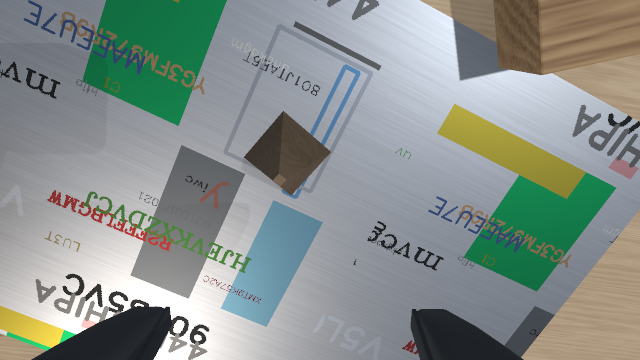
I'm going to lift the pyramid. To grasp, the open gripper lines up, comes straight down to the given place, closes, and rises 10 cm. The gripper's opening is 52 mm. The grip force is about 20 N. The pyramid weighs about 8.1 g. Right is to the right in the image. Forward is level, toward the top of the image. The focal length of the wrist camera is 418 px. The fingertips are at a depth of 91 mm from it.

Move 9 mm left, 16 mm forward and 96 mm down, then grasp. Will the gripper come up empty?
Yes.

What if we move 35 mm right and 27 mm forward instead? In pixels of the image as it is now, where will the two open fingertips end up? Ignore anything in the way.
(335, 202) and (601, 204)

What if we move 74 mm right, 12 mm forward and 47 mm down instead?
(453, 188) and (620, 190)

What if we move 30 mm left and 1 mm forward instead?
(33, 311) and (272, 313)

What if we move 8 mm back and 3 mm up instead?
(170, 356) and (410, 359)
